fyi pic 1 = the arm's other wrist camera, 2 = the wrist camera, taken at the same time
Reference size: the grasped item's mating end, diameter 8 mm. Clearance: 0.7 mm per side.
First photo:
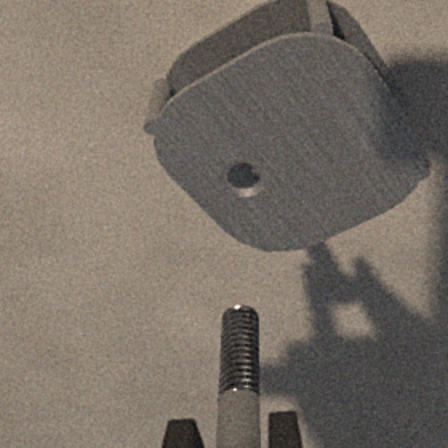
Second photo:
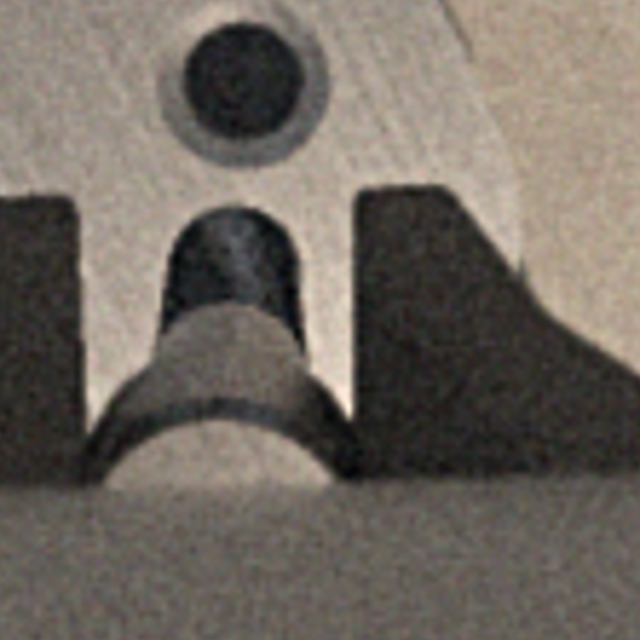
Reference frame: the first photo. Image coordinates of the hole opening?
(244, 178)
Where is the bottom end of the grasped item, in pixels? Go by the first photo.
(240, 316)
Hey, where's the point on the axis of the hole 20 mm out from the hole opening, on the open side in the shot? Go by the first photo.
(243, 235)
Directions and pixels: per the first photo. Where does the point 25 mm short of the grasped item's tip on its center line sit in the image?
(238, 440)
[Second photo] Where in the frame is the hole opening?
(242, 85)
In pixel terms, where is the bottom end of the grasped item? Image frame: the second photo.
(234, 268)
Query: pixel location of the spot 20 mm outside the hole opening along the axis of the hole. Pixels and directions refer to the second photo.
(239, 147)
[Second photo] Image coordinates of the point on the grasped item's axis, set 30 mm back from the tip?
(223, 471)
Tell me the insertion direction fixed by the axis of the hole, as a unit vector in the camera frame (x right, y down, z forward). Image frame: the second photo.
[0.02, -0.33, 0.94]
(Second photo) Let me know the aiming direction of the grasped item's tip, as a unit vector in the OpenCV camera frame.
[0.03, -0.34, 0.94]
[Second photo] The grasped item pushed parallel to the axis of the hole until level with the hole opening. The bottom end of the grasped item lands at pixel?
(243, 104)
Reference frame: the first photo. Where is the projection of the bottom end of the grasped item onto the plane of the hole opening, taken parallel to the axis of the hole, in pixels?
(243, 174)
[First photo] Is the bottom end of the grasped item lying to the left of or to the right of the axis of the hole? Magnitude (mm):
Left, 0.3 mm
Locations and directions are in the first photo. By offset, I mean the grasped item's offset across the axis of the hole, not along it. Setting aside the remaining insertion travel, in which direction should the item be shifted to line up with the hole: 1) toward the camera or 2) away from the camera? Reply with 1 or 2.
2
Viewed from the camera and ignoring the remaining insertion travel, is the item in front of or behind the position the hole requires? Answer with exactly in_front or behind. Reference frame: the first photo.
in_front
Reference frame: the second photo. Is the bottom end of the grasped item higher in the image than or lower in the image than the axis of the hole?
Lower
